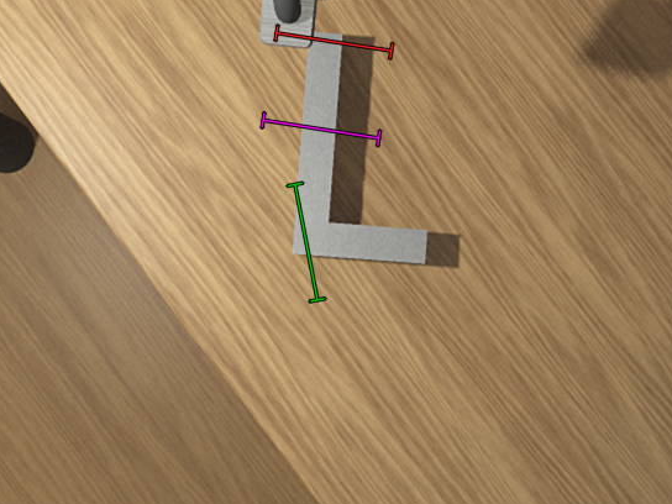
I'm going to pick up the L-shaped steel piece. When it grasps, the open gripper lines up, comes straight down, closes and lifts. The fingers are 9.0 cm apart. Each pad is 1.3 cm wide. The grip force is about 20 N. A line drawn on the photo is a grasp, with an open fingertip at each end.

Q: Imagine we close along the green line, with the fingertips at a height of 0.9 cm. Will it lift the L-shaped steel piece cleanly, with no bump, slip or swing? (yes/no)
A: no
